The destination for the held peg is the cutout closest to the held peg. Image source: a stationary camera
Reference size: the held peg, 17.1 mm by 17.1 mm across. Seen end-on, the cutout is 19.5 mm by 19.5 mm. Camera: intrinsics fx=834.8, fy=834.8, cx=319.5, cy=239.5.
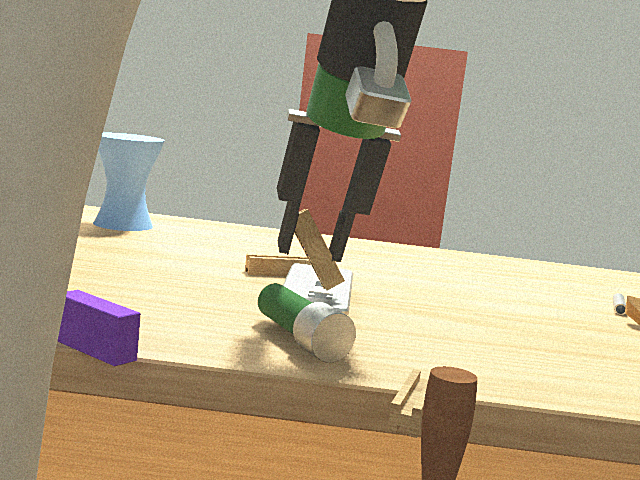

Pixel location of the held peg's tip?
(334, 284)

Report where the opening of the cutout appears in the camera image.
(320, 295)

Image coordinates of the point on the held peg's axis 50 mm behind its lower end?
(306, 231)

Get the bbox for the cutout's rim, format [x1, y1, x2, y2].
[308, 291, 332, 299]

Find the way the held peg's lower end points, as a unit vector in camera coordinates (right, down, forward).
[0.46, 0.88, 0.12]

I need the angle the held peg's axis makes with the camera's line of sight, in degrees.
80 degrees

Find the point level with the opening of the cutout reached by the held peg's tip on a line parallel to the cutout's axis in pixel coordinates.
(332, 298)

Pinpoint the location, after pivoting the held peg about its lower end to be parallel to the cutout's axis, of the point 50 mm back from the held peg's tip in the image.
(341, 225)

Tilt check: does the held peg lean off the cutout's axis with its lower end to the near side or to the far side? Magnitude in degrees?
Near side, 1 degree

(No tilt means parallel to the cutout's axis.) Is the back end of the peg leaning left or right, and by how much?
Left, 34°

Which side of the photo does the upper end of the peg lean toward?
The left.

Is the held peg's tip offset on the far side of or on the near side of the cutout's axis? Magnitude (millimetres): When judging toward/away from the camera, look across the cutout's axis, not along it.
Hard to tell from this view: probably between 17 mm to the near side and 3 mm to the near side. A closer look or another angle would help.

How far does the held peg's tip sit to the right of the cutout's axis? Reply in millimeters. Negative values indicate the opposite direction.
10

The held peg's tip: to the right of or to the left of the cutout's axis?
Right
